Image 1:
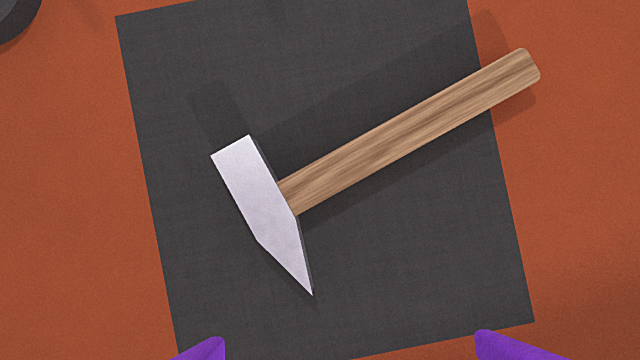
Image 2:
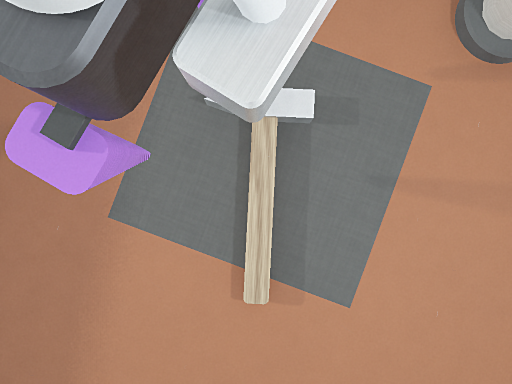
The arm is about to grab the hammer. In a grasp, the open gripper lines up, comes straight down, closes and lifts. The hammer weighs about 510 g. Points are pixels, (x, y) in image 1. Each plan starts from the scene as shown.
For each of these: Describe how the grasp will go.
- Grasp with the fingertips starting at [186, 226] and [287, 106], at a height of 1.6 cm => It swings in the fingers, since they grip too far from its center of mass.
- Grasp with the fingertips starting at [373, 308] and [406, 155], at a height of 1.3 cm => A finger hits the hammer on the way in.
